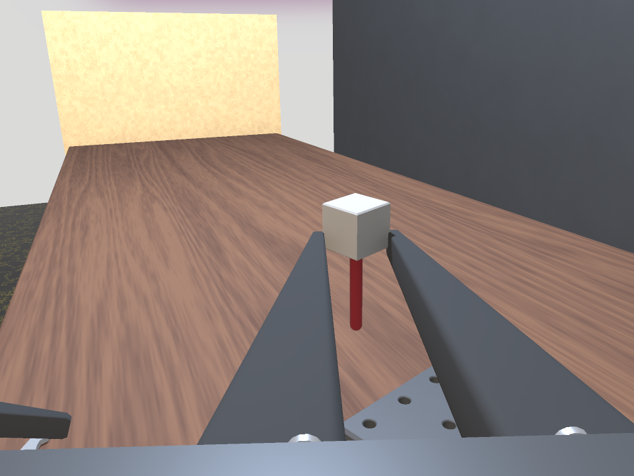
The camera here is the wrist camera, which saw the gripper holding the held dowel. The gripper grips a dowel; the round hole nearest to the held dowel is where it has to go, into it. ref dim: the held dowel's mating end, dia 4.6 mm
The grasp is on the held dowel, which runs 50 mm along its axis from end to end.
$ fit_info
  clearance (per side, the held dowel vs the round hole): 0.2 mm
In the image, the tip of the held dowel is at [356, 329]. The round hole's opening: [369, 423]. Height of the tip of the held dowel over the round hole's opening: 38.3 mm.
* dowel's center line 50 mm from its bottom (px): [356, 202]
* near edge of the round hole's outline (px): [369, 427]
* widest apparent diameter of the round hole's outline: 13 px
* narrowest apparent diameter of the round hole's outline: 8 px
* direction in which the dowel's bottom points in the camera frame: [0.03, 0.93, 0.38]
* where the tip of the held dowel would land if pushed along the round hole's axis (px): [355, 416]
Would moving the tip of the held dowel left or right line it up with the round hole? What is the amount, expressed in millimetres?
right, 5 mm
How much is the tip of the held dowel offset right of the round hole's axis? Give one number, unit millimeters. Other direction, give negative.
-5
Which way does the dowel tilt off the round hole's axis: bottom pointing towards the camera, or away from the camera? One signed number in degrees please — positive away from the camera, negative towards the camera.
+4.1
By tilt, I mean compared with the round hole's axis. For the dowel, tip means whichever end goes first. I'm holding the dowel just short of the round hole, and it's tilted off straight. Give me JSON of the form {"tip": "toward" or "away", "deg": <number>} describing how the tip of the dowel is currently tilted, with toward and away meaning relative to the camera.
{"tip": "away", "deg": 4.1}
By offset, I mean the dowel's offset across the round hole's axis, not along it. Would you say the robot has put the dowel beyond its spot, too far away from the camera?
Yes
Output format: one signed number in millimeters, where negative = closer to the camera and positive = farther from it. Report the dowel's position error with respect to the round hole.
4
